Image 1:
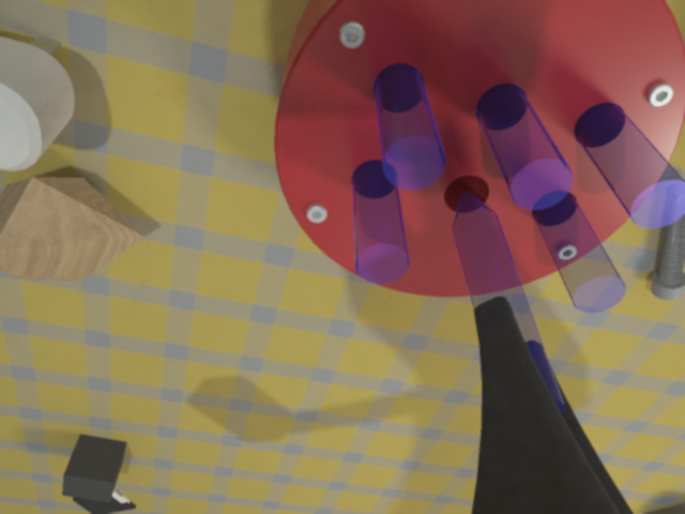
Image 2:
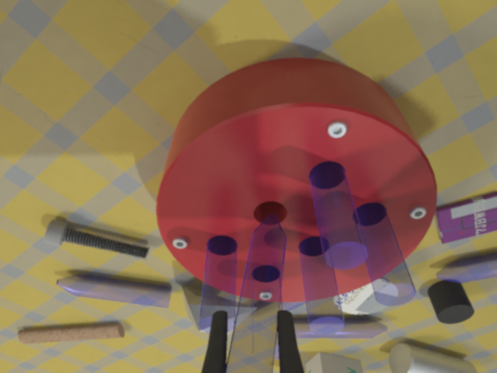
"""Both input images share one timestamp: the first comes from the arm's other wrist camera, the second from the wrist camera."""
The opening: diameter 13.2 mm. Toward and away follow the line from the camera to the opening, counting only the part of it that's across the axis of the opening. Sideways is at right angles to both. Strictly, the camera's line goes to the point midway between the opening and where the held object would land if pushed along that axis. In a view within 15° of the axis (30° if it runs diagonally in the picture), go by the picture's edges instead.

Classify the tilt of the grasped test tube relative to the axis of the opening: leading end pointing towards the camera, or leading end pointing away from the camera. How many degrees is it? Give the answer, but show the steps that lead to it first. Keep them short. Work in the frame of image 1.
If it were straight, the grasped test tube would be seen about 36° from end-on
It's seen about 45° from end-on
Its back end leans 45 - 36 = 9° away from the camera, so its leading end points towards the camera
So: 9° towards
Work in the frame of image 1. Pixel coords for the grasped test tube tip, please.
x=466, y=196
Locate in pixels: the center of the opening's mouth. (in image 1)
x=466, y=194
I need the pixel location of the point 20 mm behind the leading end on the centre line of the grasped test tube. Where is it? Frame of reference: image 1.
x=482, y=247
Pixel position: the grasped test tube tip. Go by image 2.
x=272, y=216
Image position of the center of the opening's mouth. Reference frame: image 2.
x=270, y=213
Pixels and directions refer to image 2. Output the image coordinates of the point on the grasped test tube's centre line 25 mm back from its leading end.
x=264, y=267
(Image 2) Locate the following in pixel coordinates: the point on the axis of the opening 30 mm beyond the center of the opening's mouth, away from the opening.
x=274, y=277
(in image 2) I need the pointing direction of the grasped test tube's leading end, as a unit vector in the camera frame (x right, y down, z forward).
[0.15, -0.62, 0.77]
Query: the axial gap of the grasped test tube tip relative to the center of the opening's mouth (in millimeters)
1.9
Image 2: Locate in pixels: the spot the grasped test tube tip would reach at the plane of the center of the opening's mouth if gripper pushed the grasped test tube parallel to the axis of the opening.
x=272, y=213
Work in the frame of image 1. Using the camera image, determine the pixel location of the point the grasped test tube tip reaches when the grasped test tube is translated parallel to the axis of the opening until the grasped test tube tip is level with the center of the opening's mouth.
x=465, y=192
